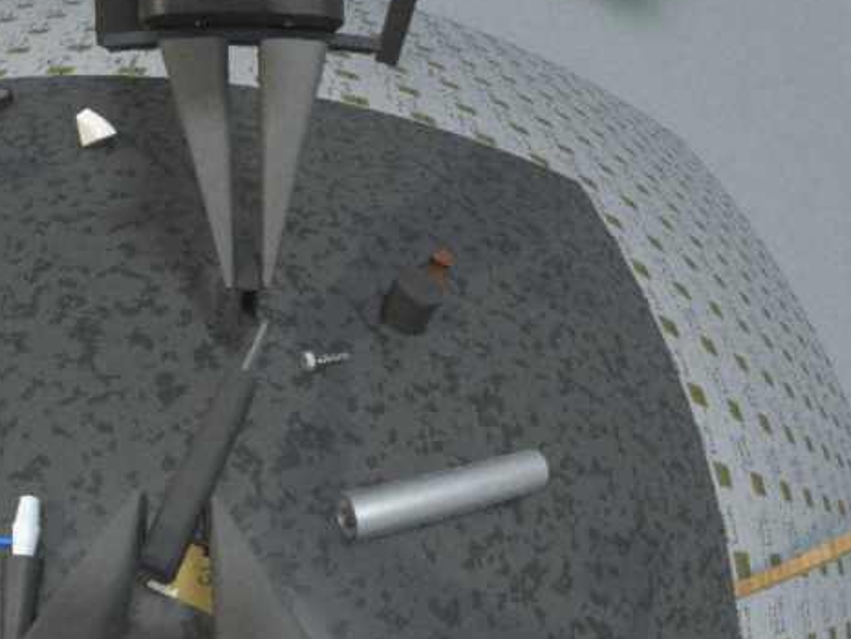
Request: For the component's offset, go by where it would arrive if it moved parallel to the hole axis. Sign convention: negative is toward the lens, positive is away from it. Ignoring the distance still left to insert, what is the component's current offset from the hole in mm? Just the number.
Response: 3

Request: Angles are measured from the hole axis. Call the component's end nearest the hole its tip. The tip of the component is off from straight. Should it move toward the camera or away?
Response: toward

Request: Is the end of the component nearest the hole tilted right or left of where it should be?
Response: right

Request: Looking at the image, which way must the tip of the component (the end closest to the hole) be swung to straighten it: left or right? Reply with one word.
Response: left

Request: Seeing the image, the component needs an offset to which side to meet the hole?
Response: The left

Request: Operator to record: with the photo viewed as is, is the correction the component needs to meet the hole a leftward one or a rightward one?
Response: Leftward
